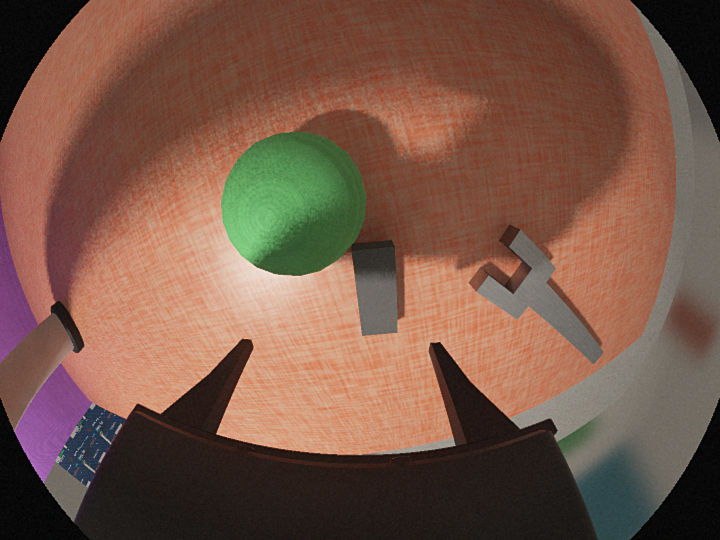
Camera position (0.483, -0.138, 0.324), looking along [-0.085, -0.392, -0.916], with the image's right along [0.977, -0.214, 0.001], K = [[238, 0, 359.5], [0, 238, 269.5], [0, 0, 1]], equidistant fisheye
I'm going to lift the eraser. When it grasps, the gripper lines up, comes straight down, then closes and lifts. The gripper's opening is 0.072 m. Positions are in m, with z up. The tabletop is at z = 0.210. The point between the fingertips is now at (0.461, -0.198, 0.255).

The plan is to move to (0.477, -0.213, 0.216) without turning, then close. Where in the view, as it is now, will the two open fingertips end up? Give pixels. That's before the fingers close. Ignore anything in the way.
(312, 314) and (440, 313)

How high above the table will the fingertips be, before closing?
0.006 m

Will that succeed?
Yes.

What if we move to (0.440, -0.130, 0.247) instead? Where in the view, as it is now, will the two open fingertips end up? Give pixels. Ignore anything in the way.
(165, 196) and (336, 175)

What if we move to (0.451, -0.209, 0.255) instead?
(245, 362) and (407, 368)
